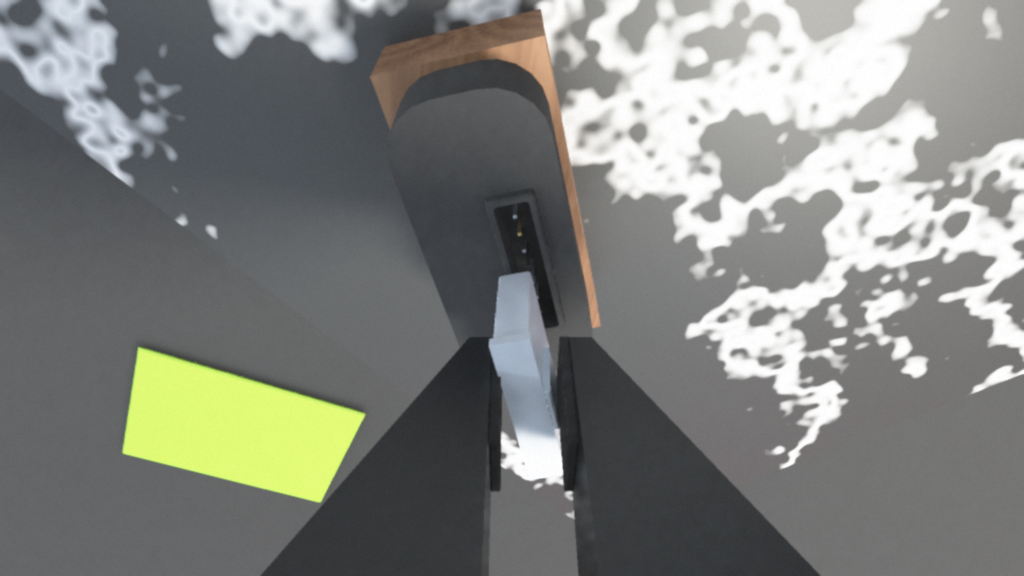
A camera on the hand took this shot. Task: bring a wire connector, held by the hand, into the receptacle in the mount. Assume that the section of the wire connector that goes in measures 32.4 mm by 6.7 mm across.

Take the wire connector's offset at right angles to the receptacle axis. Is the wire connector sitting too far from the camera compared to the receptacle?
Yes
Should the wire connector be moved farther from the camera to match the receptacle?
No
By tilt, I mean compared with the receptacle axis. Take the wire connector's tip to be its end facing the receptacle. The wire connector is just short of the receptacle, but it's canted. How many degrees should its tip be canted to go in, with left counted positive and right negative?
+2°
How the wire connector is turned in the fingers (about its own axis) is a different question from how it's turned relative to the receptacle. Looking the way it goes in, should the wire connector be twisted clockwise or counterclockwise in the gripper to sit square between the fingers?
It should be twisted clockwise in the gripper.
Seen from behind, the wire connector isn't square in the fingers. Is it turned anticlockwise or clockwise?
anticlockwise
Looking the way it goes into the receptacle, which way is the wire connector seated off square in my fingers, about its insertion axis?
Counterclockwise
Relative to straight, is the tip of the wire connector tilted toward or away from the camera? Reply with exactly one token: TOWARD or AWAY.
AWAY
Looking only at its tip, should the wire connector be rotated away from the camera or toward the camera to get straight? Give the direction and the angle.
Toward the camera, 7°
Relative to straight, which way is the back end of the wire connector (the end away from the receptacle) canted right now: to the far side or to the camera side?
Camera side
